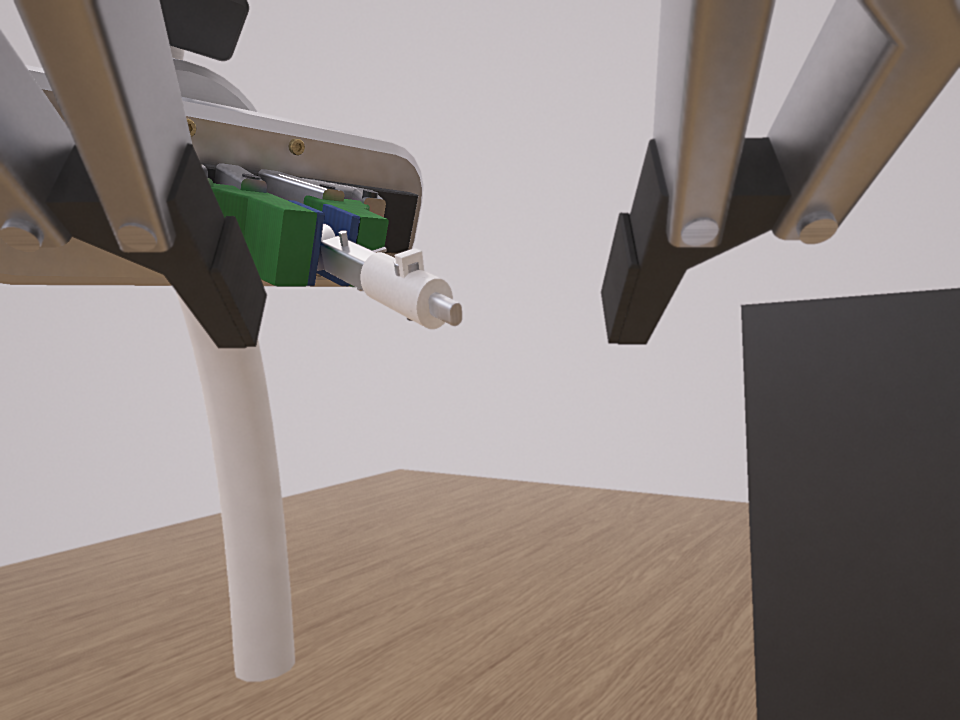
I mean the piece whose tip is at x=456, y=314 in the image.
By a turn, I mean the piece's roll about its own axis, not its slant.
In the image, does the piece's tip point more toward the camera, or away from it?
toward
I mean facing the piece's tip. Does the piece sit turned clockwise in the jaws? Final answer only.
no
